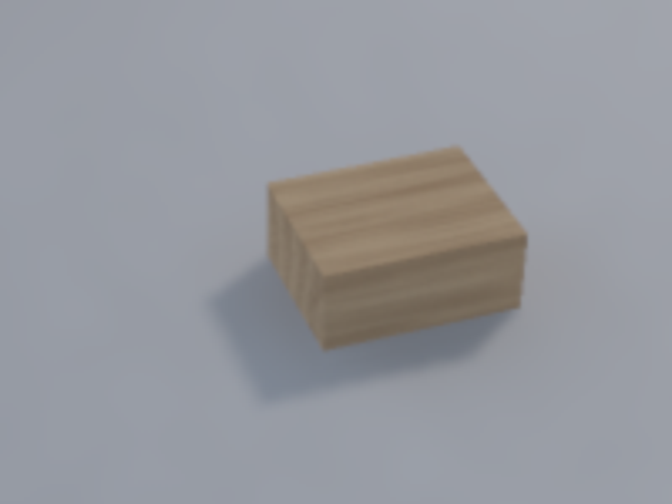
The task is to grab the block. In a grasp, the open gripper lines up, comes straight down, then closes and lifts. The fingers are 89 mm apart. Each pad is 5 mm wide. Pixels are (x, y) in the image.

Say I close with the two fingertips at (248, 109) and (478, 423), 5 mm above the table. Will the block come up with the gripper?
Yes.
